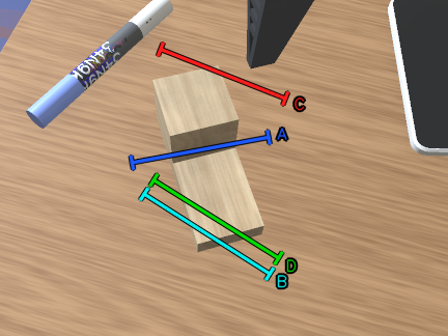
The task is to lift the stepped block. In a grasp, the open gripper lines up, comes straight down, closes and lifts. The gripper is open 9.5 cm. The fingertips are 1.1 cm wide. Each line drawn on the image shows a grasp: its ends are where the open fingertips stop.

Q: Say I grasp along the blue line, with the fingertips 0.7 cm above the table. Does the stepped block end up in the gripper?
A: Yes
